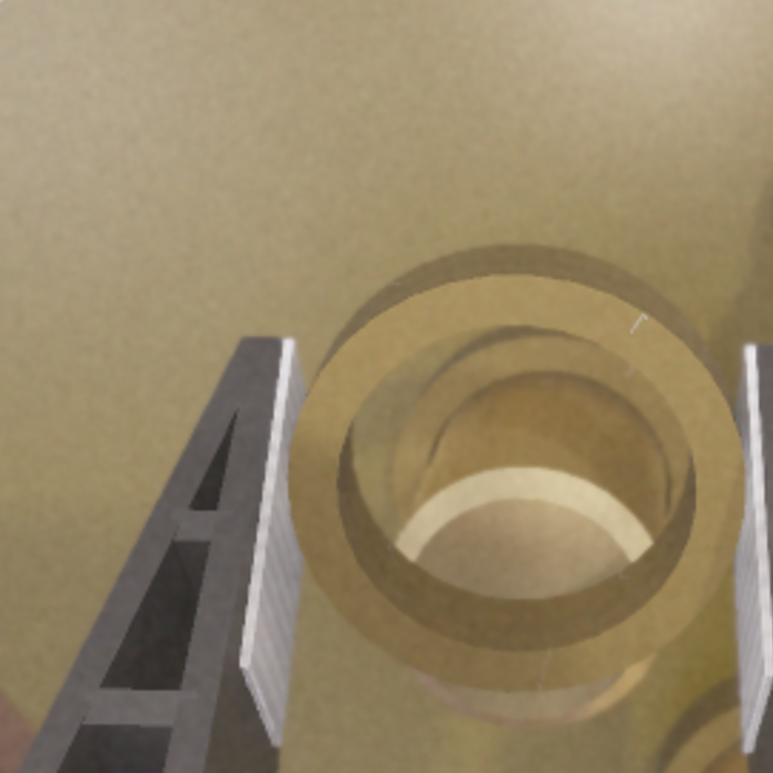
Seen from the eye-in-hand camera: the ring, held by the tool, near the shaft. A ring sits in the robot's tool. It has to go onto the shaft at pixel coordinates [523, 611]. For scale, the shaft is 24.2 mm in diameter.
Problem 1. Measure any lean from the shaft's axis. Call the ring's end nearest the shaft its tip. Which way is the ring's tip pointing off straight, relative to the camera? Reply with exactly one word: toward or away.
toward
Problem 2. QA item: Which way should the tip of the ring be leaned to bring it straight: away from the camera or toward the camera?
The tip should be leaned 4.6° away from the camera.
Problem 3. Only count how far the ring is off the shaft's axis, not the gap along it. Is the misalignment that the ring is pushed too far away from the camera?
No
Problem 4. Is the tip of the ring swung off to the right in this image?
No.
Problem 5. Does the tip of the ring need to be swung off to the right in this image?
Yes.
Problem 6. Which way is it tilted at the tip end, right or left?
left
